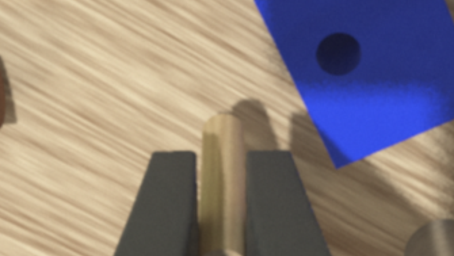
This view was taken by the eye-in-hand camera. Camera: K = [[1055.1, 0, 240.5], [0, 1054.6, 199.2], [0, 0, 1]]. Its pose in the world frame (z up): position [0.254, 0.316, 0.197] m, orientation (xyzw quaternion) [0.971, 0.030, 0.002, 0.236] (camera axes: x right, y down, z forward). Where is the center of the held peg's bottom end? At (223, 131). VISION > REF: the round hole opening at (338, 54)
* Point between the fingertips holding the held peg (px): (221, 212)
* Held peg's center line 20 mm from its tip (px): (222, 201)
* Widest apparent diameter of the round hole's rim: 46 px
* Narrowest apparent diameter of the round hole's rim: 43 px
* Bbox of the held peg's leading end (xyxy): [202, 114, 244, 148]
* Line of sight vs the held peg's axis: 34 degrees
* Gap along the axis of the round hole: 12 mm
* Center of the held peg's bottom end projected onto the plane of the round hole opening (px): (224, 104)
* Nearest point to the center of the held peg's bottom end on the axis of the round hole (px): (344, 78)
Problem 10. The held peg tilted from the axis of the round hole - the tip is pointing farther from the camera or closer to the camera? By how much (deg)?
10 degrees closer
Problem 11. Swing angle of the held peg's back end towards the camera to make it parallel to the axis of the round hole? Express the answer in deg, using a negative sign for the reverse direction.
10
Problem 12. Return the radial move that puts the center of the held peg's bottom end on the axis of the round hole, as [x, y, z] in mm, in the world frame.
[20.0, 11.0, 0.0]
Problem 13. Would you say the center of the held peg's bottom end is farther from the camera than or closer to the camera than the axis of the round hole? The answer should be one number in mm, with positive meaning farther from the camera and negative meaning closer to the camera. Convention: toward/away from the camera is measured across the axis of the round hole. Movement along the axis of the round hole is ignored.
8
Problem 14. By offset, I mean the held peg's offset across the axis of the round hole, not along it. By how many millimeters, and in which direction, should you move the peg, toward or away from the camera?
8 mm toward the camera
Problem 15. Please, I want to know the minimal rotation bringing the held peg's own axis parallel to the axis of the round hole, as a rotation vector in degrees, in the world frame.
[-10, -2, 0]
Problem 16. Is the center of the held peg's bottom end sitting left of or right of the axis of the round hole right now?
Left
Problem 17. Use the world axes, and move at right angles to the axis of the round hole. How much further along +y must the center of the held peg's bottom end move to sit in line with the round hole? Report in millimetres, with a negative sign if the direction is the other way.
11
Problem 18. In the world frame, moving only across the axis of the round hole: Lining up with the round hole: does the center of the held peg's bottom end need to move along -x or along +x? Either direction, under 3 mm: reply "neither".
+x
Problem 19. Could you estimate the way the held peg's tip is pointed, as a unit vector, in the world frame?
[-0.03, 0.18, -0.98]
